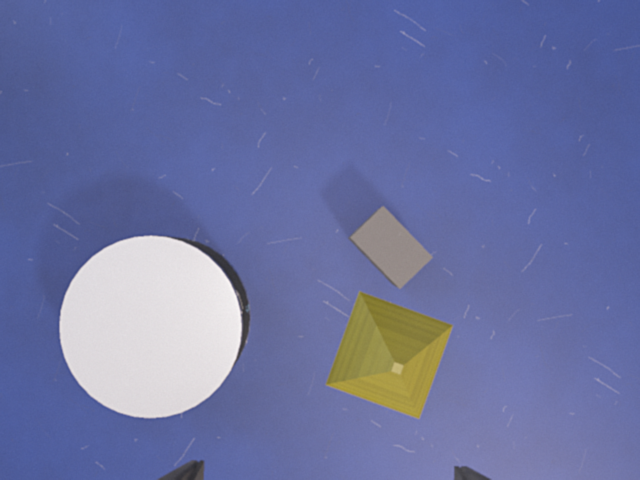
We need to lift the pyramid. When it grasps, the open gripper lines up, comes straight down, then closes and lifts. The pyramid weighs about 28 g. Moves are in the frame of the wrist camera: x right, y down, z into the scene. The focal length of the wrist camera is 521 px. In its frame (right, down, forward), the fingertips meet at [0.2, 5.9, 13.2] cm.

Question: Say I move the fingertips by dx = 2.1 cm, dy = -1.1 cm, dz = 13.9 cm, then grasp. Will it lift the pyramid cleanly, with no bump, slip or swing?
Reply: No

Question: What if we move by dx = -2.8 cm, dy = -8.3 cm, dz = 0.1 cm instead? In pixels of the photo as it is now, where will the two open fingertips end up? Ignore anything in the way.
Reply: [94, 142] and [340, 147]

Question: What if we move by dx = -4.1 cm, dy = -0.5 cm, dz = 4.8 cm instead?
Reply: [117, 393] and [299, 397]
